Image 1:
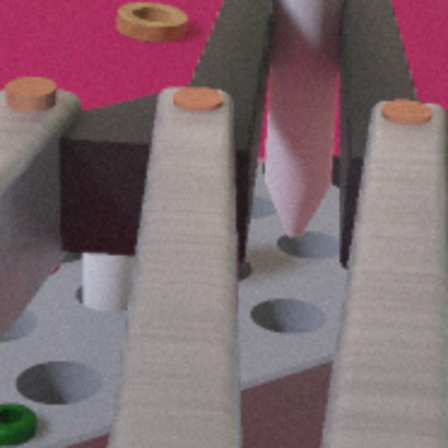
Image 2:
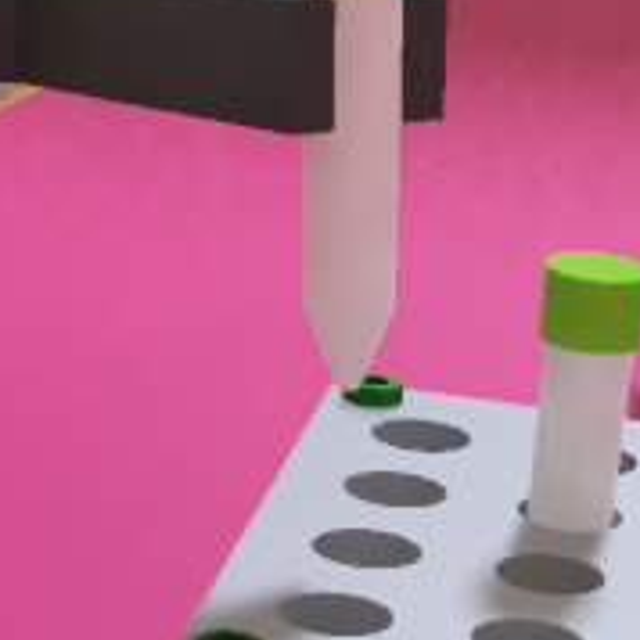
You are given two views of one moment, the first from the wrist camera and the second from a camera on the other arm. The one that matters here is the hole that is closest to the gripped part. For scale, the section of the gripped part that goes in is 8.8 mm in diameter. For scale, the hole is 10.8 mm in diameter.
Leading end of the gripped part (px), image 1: (294, 233)
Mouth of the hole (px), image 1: (288, 315)
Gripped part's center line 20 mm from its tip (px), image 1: (302, 97)
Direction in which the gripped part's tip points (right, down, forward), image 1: [-0.05, 0.91, 0.41]
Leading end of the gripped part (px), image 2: (347, 387)
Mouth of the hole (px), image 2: (367, 548)
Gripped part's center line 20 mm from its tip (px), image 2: (351, 171)
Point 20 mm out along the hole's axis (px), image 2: (384, 345)
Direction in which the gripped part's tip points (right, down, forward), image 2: [-0.03, 0.90, 0.44]
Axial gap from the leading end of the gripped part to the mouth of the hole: 1.46 cm
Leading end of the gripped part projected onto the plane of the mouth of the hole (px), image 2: (336, 533)
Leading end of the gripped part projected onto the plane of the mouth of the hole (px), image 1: (287, 330)
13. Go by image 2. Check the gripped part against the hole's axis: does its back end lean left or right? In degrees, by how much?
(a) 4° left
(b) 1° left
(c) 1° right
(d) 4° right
a
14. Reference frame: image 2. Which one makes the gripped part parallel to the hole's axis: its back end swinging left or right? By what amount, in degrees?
4° right
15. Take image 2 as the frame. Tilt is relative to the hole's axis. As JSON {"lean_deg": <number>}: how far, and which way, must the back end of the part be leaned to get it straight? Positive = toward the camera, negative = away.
{"lean_deg": 4}
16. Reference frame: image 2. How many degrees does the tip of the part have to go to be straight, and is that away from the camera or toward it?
4°, away from the camera
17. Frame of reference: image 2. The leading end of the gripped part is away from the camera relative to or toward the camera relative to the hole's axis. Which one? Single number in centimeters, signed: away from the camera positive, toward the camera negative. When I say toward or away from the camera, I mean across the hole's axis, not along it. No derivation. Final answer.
0.33
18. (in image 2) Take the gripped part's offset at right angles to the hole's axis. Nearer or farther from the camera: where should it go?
nearer
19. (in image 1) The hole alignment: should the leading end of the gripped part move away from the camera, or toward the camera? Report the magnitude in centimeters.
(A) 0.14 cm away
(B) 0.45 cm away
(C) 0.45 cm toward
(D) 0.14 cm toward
B
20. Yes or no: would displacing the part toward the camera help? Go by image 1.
No
